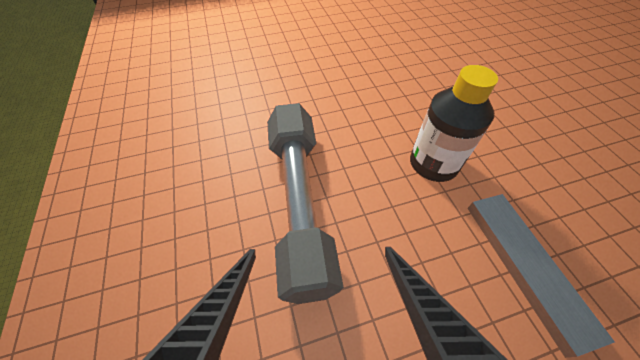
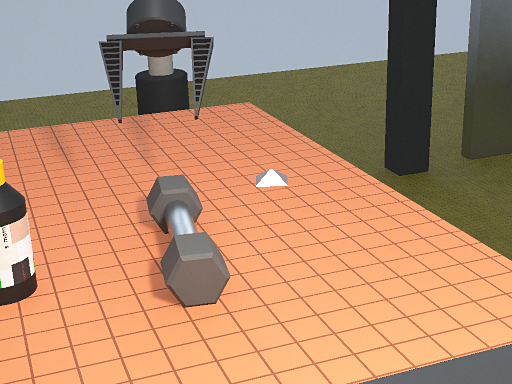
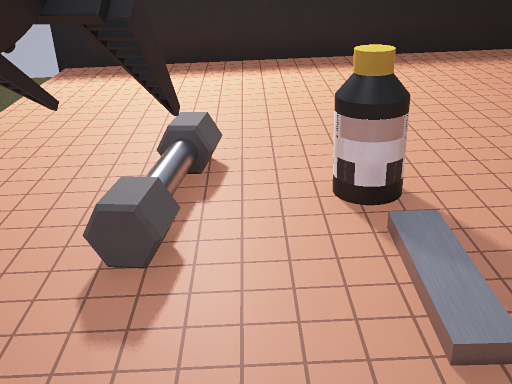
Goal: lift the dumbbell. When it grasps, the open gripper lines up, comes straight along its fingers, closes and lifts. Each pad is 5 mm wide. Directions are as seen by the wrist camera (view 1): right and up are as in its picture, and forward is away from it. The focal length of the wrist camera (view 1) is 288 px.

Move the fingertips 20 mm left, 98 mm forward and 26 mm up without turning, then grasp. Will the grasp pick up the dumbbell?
No

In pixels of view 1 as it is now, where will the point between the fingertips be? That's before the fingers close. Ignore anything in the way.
[296, 193]

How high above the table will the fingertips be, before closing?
34 mm
